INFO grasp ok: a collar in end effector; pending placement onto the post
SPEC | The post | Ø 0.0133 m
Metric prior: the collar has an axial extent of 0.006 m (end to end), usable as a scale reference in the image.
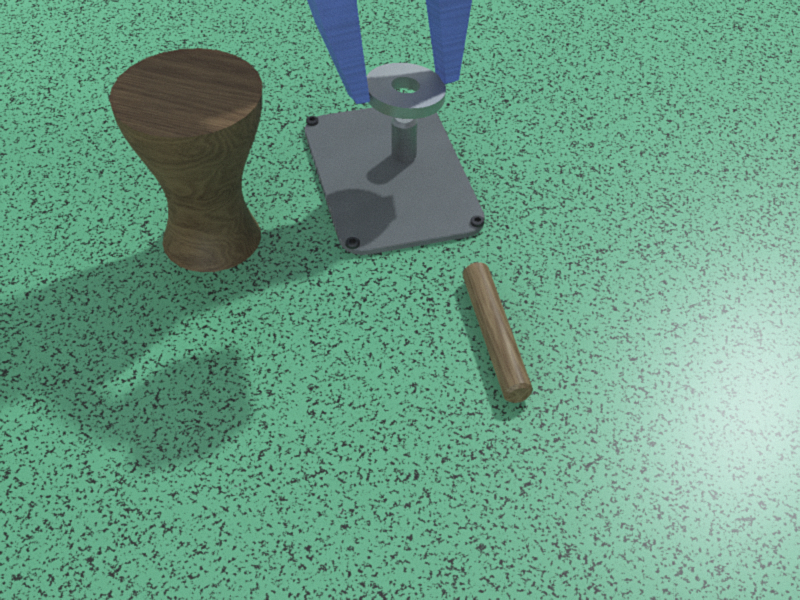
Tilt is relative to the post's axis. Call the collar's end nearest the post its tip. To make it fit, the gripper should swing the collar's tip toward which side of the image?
Right

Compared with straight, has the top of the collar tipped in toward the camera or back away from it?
It has tipped 2.2 degrees back away from the camera.

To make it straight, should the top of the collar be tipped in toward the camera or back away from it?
It should be tipped 2.2 degrees in toward the camera.

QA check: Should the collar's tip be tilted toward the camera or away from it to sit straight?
The tip should be tilted 2.2° away from the camera.

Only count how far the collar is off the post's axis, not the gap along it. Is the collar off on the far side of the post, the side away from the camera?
No
